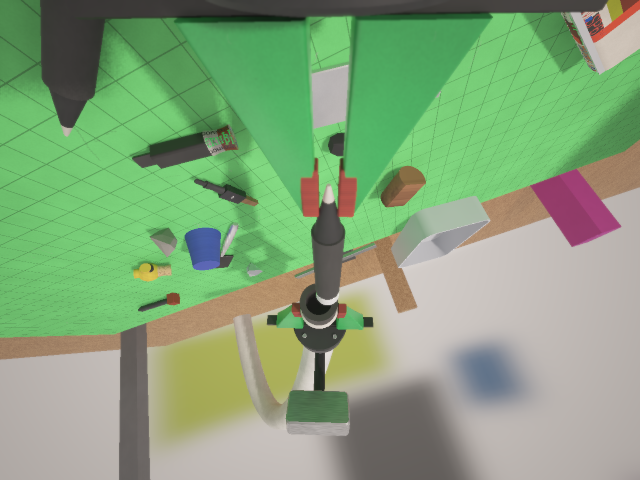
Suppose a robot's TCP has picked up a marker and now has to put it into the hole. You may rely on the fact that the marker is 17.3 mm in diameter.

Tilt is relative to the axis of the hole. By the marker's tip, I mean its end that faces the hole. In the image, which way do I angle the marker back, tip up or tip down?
Tip up

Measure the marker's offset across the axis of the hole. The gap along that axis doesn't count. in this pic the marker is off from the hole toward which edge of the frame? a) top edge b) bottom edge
a

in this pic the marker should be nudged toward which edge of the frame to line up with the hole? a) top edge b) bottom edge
b

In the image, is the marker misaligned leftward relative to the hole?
No

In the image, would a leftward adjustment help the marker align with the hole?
Yes
